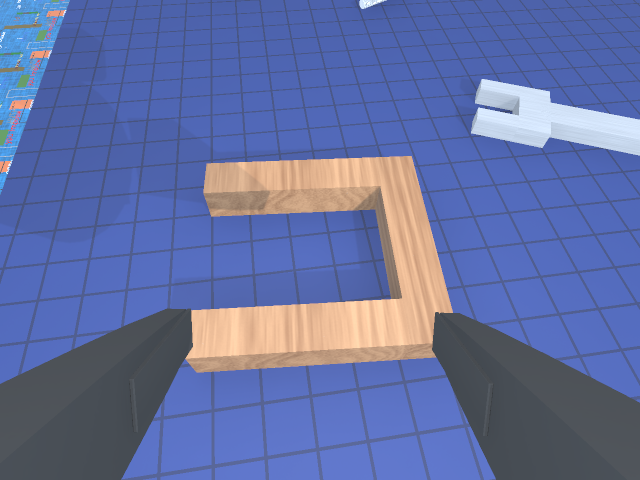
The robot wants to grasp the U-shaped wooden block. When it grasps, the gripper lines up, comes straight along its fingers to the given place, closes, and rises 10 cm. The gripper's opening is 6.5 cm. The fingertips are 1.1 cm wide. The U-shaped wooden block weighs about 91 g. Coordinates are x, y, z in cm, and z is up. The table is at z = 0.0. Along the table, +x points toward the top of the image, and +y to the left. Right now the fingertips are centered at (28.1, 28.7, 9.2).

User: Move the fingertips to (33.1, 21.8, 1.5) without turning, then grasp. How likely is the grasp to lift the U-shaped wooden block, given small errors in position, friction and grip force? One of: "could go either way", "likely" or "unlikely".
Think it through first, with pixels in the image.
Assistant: Open fingertips: (386, 290) and (516, 292)
Their height above the table: 1.5 cm
Way in: a finger hits the U-shaped wooden block at (389, 310).
Answer: unlikely

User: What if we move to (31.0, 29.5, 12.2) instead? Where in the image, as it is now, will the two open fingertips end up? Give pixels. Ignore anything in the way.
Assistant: (150, 172) and (412, 177)

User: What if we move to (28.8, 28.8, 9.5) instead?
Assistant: (190, 298) and (429, 302)
